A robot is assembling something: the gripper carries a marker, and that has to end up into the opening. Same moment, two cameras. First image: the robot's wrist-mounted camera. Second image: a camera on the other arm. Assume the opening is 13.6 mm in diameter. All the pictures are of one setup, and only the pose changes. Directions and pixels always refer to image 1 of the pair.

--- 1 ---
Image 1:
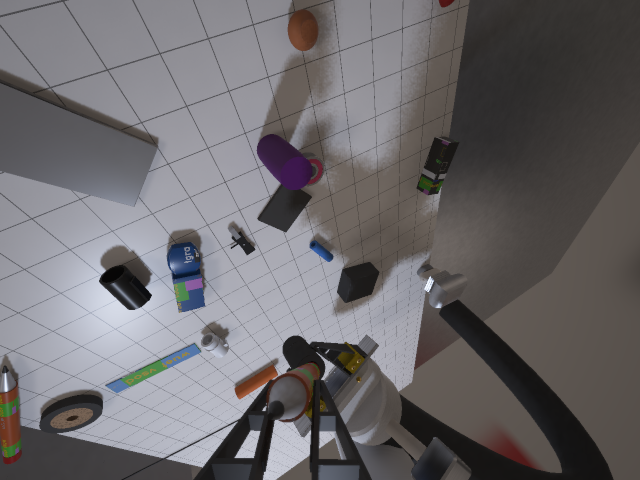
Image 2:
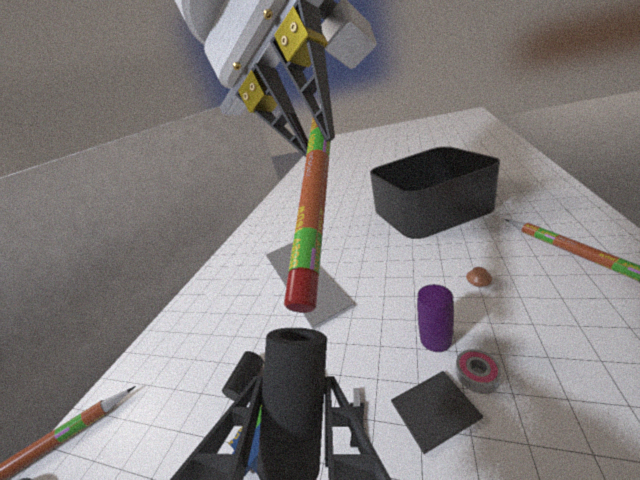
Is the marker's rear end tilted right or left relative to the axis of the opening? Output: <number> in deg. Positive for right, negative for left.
-20.1

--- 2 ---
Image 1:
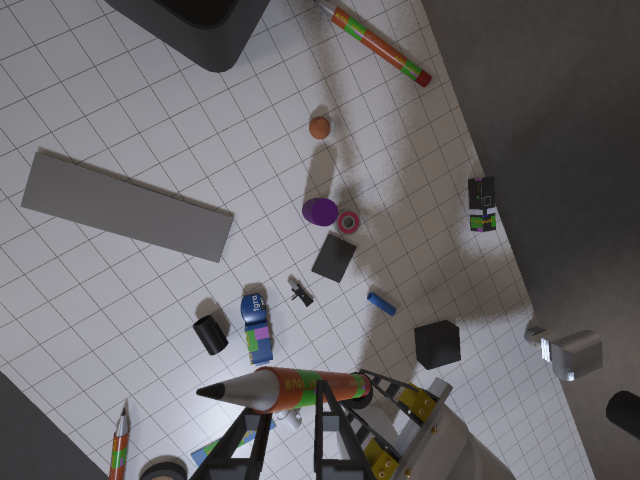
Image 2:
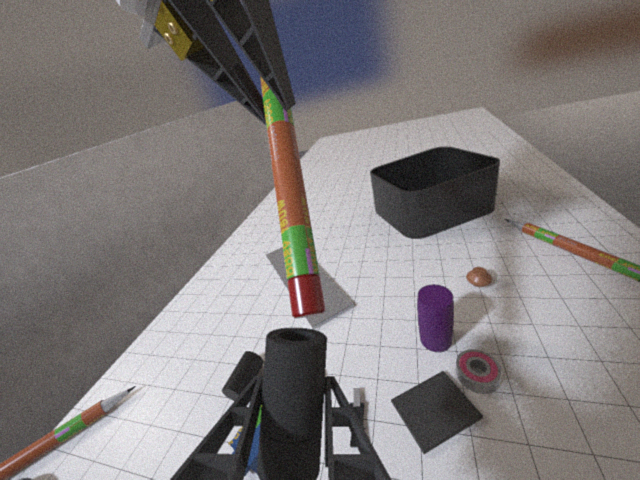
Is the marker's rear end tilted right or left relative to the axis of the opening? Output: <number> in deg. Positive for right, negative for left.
-20.4

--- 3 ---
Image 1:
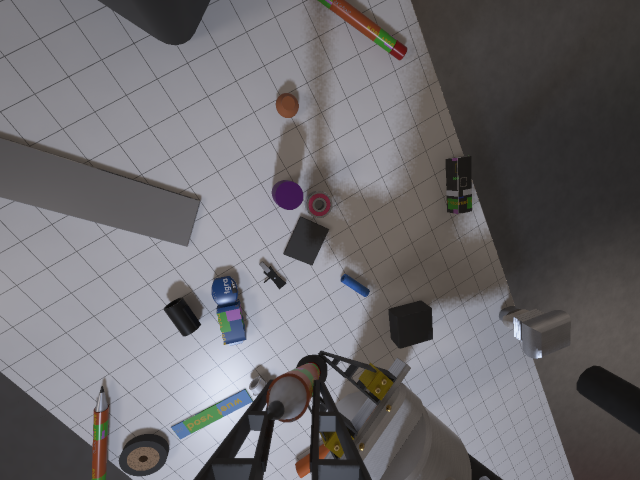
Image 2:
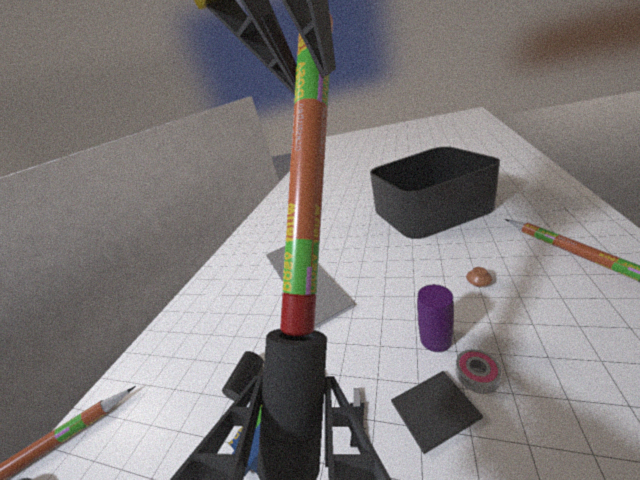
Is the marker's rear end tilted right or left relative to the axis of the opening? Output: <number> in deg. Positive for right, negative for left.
0.0

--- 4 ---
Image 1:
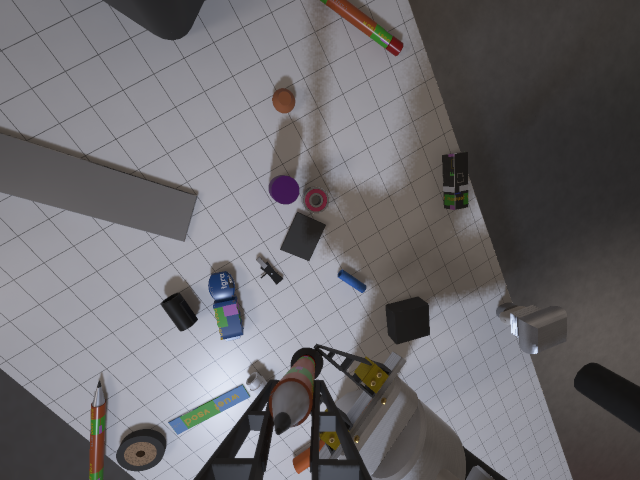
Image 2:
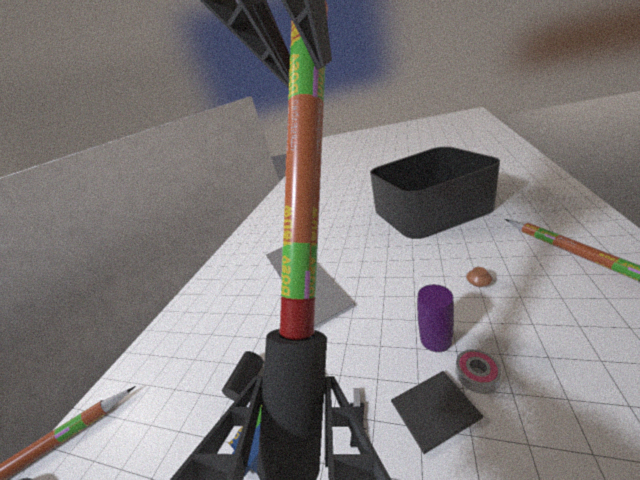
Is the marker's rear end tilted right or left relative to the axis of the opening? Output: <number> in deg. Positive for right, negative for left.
2.1

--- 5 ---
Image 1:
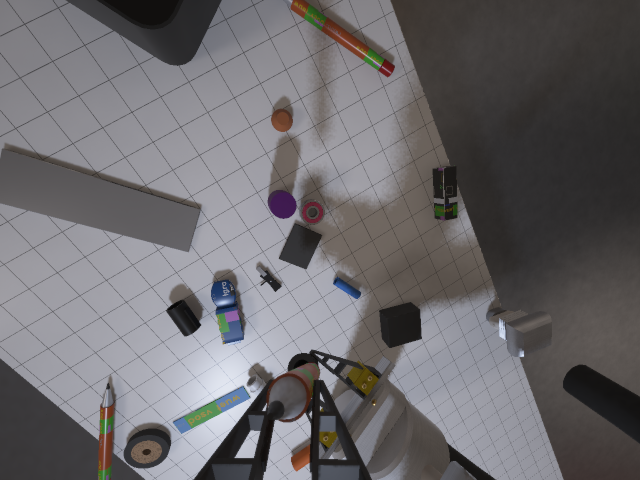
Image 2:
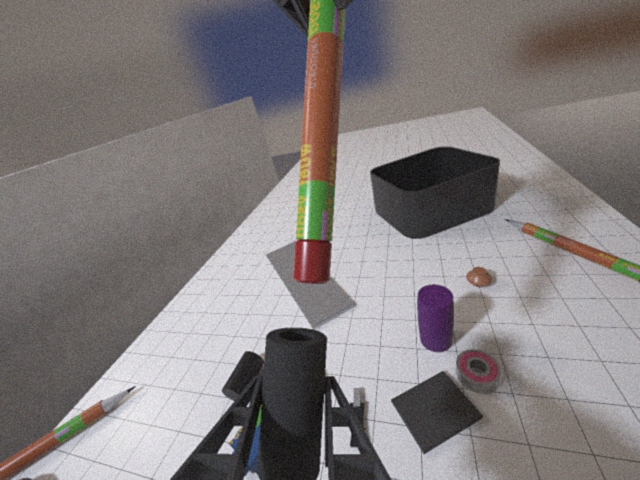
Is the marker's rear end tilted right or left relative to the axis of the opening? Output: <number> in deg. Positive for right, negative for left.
0.0
